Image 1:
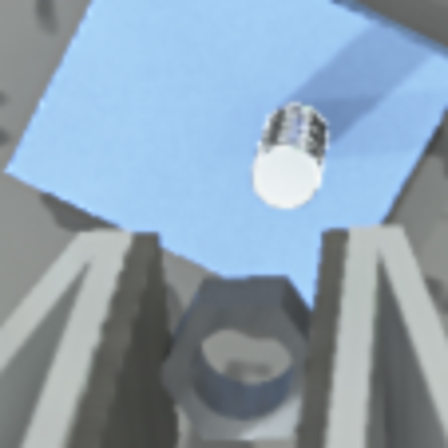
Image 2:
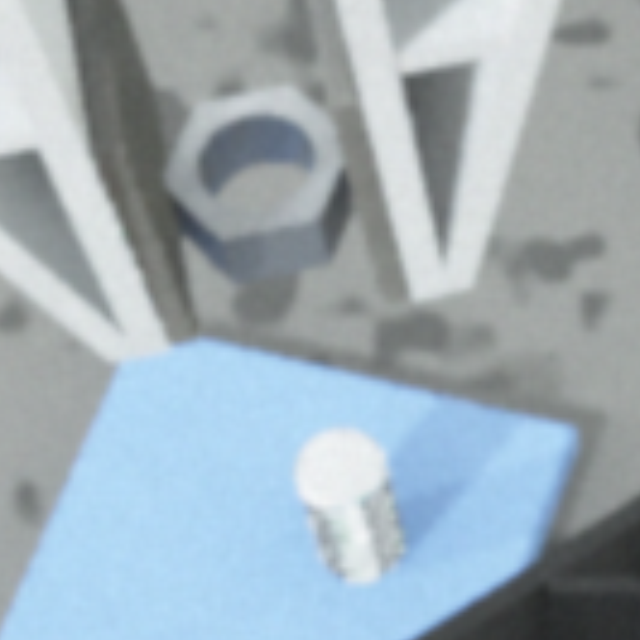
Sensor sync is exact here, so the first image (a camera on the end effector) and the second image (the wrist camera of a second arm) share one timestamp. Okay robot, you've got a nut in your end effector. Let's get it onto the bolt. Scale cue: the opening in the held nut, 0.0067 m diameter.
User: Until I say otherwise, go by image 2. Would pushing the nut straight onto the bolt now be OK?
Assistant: Yes. It's lined up and straight, so slide it straight on.
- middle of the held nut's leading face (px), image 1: (250, 338)
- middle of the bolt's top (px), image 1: (285, 178)
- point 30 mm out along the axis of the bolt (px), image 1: (245, 339)
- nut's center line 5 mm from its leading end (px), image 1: (242, 373)
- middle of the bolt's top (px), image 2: (339, 466)
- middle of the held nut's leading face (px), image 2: (270, 210)
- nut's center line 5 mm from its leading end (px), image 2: (256, 162)
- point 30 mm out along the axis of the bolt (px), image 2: (264, 213)
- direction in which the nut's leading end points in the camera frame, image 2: [0.02, 0.51, 0.86]
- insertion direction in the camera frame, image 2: [0.02, 0.51, 0.86]
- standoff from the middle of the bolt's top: 30.0 mm
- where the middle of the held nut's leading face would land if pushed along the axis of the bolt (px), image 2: (344, 464)
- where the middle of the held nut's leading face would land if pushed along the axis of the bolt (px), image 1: (289, 177)

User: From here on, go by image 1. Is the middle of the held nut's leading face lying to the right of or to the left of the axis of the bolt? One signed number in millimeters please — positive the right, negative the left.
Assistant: 0.3
